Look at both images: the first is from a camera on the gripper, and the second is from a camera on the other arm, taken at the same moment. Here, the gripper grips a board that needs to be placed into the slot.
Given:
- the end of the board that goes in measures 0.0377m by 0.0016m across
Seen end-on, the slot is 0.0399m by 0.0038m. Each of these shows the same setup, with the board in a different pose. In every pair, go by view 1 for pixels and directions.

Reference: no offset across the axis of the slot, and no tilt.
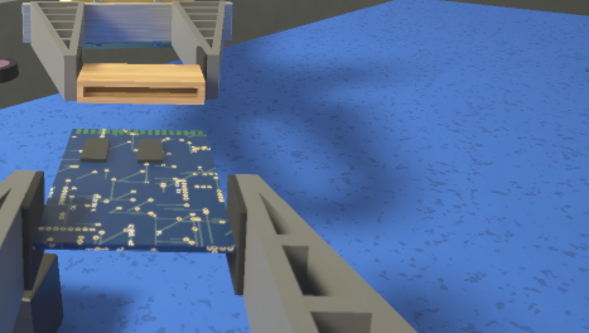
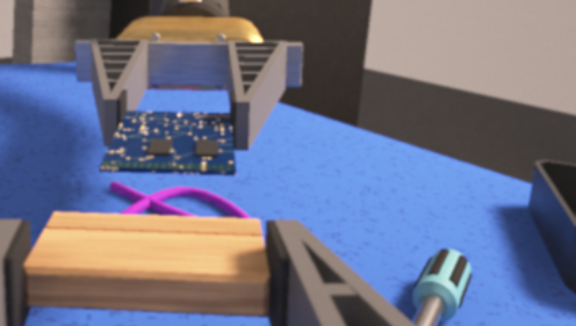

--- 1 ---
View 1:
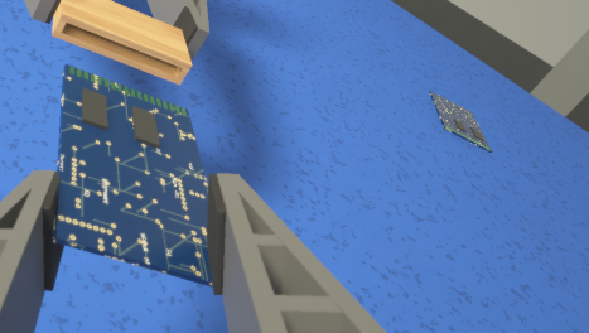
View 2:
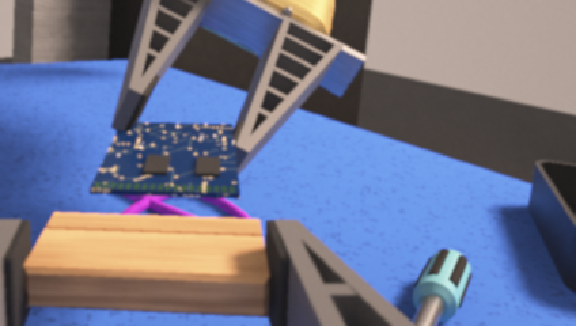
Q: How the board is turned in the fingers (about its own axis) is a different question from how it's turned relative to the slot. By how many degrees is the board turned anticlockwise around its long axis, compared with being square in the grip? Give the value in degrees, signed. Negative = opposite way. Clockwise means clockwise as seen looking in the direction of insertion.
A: -27
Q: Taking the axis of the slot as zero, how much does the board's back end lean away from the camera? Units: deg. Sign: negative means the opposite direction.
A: 0
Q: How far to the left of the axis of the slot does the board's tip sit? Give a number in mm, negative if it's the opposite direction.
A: 0.2
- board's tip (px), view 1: [127, 89]
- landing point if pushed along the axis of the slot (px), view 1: [123, 49]

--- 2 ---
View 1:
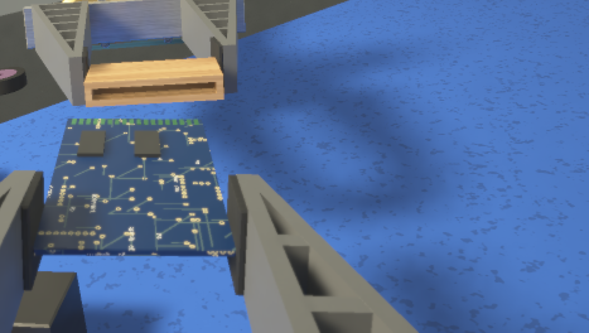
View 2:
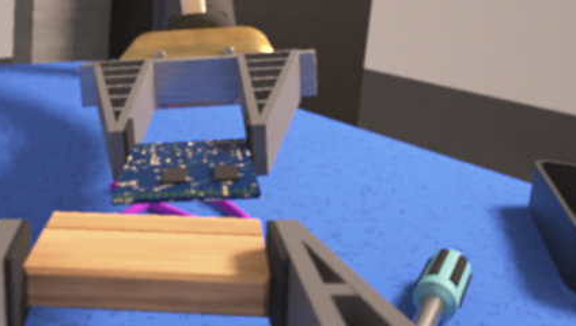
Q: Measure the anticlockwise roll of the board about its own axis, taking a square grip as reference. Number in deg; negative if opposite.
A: 0
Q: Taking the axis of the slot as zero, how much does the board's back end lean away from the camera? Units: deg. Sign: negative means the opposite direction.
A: 4
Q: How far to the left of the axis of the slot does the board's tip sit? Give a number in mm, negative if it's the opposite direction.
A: 5.6
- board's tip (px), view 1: [134, 121]
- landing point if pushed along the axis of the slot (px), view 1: [136, 96]

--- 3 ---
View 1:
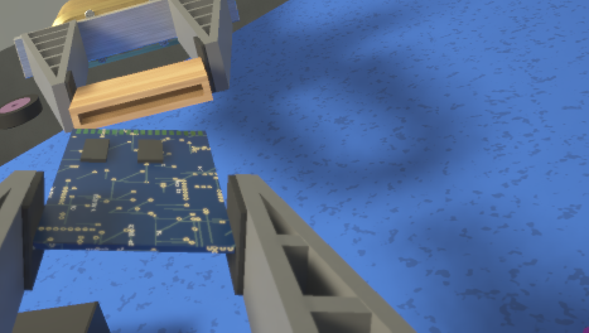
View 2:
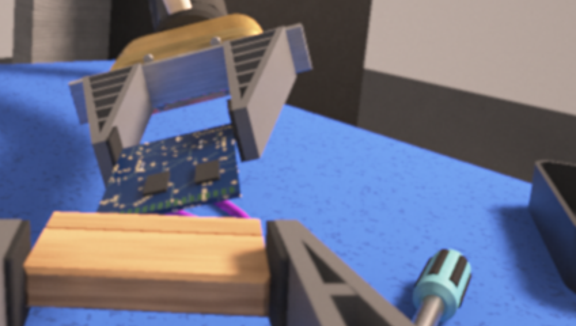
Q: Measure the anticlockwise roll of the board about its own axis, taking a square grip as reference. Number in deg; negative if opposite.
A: 0
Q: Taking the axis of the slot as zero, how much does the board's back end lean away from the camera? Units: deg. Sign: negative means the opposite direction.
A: 0
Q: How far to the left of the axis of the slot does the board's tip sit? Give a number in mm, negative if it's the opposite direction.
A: 0.1
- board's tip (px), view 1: [138, 132]
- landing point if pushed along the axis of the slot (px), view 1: [139, 112]

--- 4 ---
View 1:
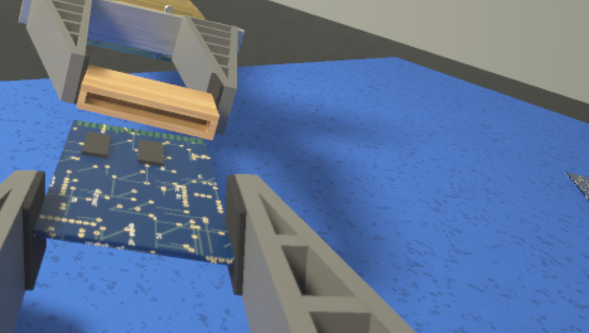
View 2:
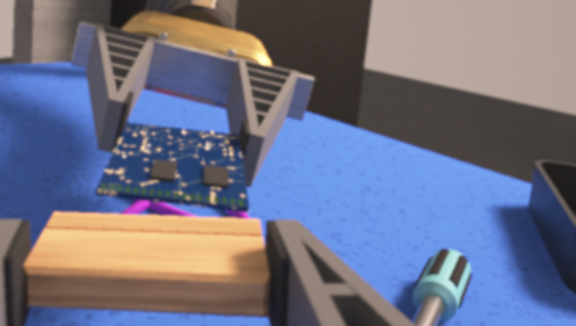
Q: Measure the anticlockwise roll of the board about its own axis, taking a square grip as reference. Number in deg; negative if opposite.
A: -8
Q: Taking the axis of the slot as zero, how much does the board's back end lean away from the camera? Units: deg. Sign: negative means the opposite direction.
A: 0
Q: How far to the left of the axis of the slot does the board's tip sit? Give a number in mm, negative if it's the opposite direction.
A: 2.4
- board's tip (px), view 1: [138, 132]
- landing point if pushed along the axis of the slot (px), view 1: [139, 111]

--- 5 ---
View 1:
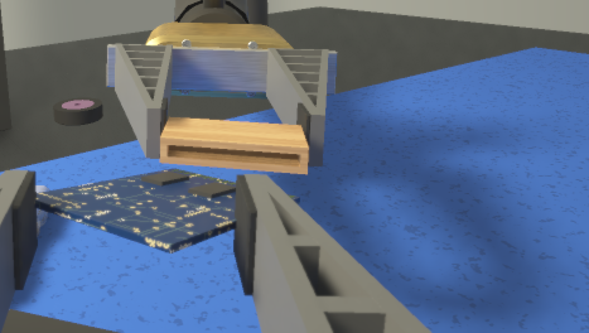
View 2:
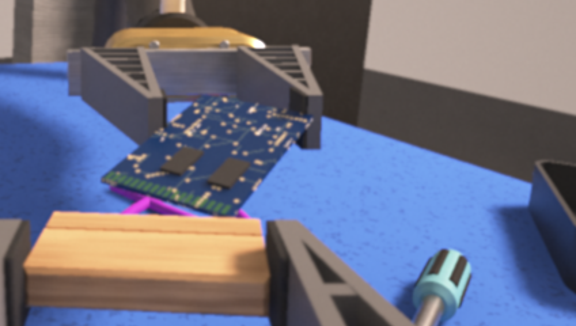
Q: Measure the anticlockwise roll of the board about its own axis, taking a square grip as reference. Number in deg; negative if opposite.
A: -6
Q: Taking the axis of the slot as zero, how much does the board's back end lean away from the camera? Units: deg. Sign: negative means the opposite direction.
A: -12
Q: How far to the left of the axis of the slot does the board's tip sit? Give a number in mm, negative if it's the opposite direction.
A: -0.5
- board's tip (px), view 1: [232, 184]
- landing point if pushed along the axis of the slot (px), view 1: [233, 158]
